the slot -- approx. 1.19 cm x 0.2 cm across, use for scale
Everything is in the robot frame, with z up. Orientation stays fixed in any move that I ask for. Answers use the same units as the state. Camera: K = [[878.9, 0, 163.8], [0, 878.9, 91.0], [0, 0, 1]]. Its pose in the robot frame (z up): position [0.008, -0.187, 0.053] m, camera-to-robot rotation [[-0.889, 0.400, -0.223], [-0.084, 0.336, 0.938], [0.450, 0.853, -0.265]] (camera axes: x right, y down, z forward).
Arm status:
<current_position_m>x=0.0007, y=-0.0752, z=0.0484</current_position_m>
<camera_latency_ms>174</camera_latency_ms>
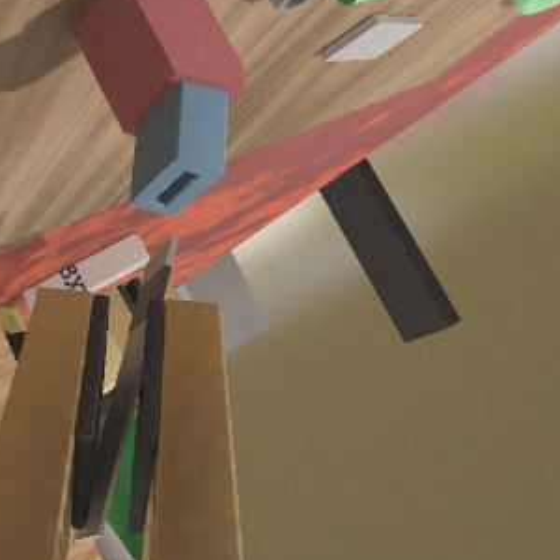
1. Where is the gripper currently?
x=0.0007, y=-0.0752, z=0.0484
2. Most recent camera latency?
174 ms
